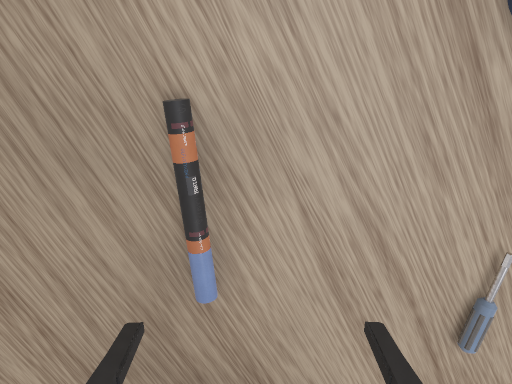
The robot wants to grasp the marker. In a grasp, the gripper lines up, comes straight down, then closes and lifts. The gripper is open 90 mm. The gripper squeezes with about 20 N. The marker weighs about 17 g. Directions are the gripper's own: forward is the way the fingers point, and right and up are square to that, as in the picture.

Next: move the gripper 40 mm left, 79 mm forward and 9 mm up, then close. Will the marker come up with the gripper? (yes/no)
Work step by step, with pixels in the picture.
Open fingertips: (116, 224) and (262, 224)
Their height above the table: 26 mm
Way in: clear.
Between the pads: nothing. They close 10 mm short of it.
Answer: no
